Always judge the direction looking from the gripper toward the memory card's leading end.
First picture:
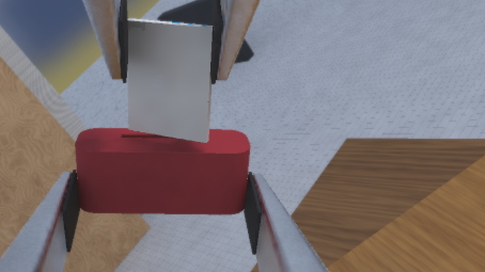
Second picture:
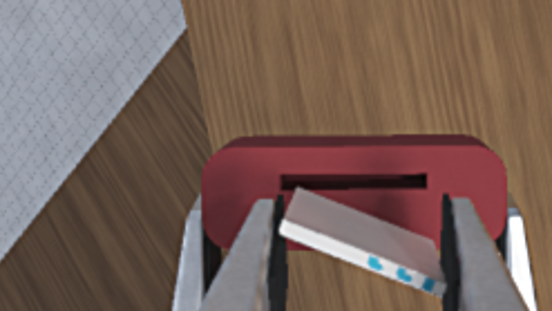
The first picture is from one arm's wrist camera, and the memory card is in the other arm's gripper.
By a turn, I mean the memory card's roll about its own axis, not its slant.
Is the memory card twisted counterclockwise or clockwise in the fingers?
Clockwise
